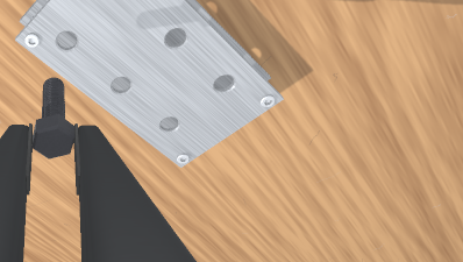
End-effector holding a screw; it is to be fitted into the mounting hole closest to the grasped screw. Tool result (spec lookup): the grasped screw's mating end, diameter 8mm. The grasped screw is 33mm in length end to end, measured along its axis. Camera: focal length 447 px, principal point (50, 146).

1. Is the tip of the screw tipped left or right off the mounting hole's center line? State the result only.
left
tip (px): (53, 86)
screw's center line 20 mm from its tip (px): (53, 119)
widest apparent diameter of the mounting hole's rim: 20 px
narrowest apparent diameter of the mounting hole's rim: 18 px
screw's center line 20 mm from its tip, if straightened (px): (50, 119)
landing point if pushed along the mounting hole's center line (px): (58, 34)
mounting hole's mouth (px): (67, 41)

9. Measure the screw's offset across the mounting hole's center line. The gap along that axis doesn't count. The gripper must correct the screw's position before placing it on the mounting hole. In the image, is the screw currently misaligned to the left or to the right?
To the left

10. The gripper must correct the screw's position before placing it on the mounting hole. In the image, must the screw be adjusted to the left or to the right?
To the right
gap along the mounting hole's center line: 0.0406 m
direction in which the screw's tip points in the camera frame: [0.01, -0.65, 0.76]

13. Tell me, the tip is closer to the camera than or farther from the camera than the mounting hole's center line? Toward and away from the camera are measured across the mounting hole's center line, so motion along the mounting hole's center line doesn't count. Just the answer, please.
closer

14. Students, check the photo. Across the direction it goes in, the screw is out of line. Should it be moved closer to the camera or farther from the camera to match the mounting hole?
Farther
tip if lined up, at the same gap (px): (64, 93)
